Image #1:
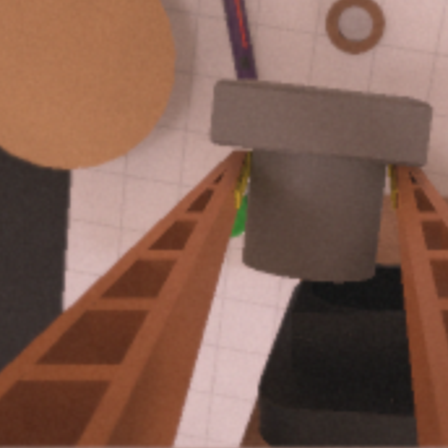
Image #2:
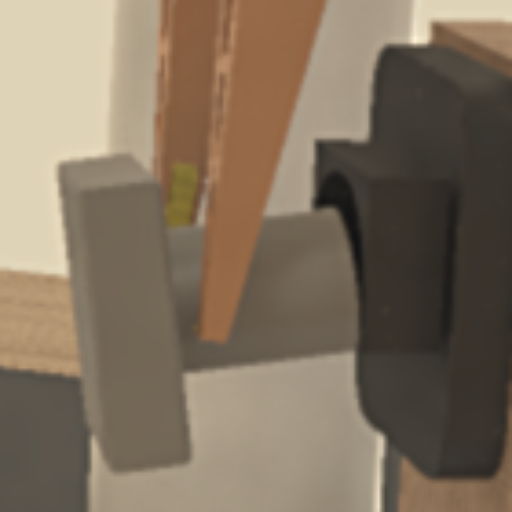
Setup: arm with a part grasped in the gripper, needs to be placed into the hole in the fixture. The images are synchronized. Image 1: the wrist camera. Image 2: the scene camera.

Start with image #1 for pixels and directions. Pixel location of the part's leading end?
(308, 266)

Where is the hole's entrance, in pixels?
(380, 287)

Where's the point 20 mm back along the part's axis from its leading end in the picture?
(316, 188)

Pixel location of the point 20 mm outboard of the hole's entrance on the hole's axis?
(381, 211)

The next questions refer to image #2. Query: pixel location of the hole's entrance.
(336, 243)

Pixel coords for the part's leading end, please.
(341, 280)

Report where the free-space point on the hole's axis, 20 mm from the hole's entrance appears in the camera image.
(226, 242)

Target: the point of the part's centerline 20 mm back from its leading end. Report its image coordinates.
(226, 295)

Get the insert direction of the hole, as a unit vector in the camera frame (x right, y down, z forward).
[0.98, 0.00, 0.22]

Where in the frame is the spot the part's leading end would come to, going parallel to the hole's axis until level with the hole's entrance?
(362, 280)

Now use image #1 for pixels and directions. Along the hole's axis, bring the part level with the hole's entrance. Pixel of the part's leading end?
(308, 279)

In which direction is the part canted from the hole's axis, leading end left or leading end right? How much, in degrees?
5.9° left

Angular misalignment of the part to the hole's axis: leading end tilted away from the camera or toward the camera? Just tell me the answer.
Toward

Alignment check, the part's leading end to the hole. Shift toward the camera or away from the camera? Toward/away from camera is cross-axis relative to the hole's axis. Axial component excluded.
Toward

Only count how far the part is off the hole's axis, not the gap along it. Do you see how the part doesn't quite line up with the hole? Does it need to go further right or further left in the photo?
It needs to go further right.

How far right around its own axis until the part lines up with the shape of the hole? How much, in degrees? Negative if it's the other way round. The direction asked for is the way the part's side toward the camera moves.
-4.5
